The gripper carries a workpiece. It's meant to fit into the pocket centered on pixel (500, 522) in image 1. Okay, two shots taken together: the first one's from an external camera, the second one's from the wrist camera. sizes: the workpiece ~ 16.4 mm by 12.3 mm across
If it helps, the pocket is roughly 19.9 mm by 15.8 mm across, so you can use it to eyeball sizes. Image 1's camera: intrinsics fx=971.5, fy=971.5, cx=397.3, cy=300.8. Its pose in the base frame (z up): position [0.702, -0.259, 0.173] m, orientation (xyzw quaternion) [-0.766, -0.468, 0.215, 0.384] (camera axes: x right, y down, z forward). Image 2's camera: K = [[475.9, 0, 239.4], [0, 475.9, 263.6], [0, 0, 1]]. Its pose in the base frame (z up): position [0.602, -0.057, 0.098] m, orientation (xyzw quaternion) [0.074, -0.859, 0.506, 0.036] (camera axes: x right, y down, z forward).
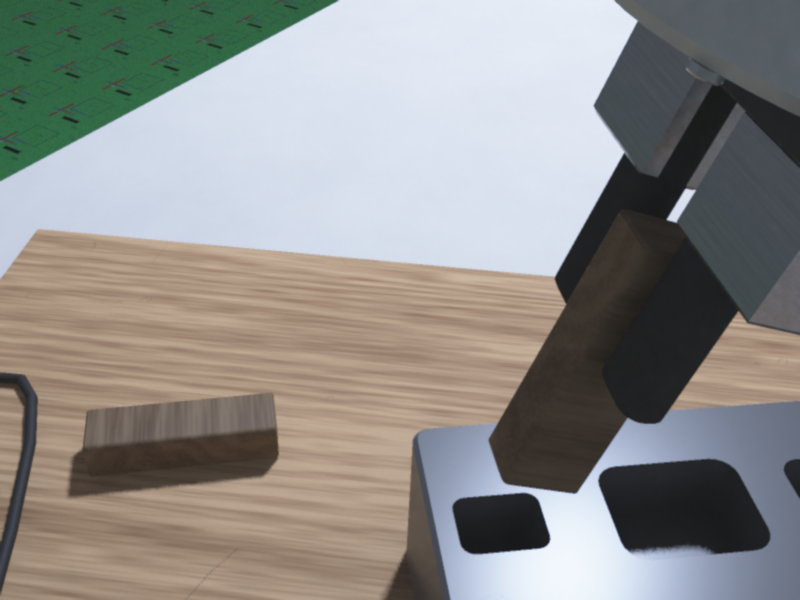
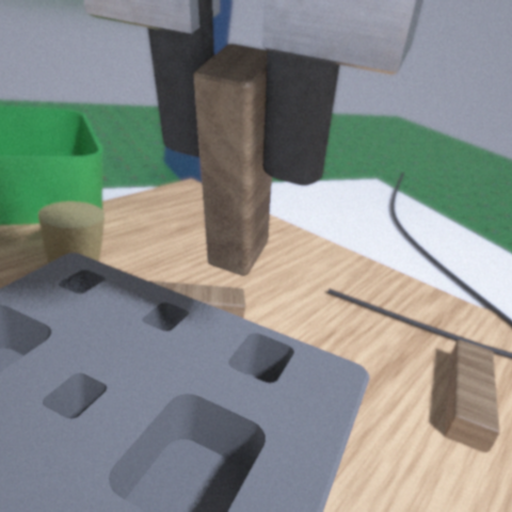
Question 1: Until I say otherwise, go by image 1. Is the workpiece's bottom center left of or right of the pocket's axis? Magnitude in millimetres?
Right, 4 mm
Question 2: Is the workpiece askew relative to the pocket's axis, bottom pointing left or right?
Left
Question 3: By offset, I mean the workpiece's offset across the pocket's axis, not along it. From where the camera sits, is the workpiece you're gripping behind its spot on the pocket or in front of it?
In front
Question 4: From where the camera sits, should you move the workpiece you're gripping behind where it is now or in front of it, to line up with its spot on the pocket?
Behind
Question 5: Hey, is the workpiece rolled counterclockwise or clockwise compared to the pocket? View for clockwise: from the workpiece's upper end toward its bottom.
Counterclockwise
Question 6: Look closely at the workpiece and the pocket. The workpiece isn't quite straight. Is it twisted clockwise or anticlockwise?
anticlockwise
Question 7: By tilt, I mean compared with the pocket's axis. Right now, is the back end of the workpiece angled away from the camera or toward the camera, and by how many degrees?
Away from the camera, 8 degrees
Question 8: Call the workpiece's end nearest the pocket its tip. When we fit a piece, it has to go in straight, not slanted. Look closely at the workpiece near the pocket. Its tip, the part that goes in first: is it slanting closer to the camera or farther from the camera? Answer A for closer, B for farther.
A
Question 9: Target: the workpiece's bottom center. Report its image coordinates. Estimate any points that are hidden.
(531, 466)
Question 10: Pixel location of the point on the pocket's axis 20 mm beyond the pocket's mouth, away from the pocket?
(509, 459)
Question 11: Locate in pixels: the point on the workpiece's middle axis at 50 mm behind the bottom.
(663, 255)
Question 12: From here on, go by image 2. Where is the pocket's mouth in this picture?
(262, 356)
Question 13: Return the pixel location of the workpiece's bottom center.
(238, 252)
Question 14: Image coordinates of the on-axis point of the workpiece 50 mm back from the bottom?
(238, 79)
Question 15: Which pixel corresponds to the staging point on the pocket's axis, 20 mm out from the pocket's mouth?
(273, 302)
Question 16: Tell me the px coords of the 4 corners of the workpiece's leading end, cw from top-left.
(232, 229), (267, 240), (245, 277), (208, 264)
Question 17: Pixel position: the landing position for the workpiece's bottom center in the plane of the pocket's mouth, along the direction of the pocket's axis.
(224, 341)
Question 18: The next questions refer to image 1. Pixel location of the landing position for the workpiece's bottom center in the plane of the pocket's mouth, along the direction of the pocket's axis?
(514, 571)
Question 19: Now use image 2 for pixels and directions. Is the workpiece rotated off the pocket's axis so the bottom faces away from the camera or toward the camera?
Away
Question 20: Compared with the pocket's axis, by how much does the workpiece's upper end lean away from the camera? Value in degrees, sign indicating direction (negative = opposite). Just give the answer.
-19
